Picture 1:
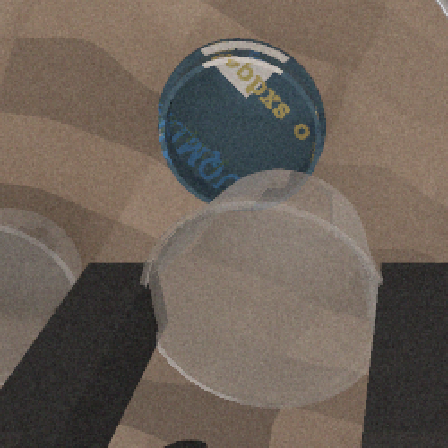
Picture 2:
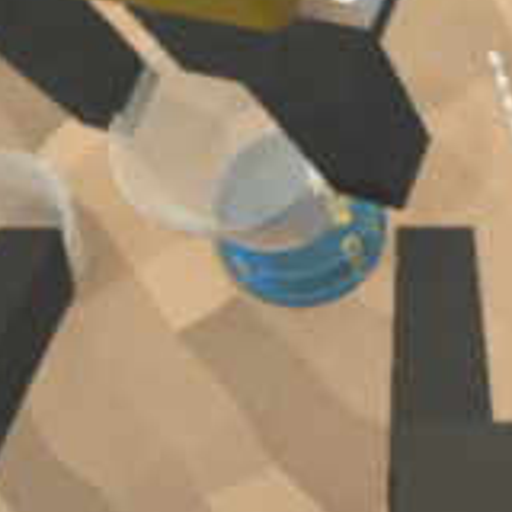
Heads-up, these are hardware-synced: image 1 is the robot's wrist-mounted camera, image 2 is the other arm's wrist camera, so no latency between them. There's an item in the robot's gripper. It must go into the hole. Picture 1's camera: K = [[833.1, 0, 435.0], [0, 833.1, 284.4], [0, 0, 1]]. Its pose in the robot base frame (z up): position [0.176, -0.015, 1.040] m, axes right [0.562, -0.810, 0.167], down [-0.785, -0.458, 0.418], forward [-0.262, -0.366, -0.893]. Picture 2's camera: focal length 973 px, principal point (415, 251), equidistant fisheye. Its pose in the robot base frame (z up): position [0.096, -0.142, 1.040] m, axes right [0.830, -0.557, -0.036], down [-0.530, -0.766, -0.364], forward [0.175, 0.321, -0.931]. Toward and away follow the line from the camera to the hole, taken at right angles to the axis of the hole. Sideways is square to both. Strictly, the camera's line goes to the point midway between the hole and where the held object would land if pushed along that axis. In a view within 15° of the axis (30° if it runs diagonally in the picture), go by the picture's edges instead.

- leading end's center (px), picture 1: (287, 242)
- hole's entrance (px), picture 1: (241, 137)
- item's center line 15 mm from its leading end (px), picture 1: (276, 277)
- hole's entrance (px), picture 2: (292, 200)
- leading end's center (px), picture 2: (281, 168)
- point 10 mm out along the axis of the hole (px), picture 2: (286, 183)
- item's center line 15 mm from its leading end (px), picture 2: (253, 138)
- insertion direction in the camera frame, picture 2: [0.04, 0.36, 0.93]
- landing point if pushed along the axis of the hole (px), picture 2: (312, 254)
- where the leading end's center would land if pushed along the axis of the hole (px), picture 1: (285, 177)

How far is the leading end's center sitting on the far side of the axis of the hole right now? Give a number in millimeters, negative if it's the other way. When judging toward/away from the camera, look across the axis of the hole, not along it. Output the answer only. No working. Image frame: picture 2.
-15.8

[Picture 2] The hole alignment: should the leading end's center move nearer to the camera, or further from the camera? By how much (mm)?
further, 15.8 mm

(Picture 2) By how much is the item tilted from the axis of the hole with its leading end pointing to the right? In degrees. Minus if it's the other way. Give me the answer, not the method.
+12

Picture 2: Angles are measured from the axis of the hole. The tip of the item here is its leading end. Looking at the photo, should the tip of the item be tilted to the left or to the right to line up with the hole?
To the left.

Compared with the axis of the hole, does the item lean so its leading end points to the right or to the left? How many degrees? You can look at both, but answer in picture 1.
right, 8°

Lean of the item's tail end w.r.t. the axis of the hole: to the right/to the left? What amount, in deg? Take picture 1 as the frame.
left, 8°

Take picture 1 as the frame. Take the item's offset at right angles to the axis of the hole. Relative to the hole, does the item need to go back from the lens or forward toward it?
Forward toward the lens, 10.0 mm.

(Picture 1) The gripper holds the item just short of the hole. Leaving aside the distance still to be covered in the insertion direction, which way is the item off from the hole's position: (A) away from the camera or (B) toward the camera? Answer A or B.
A

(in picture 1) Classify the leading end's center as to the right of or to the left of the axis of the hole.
right
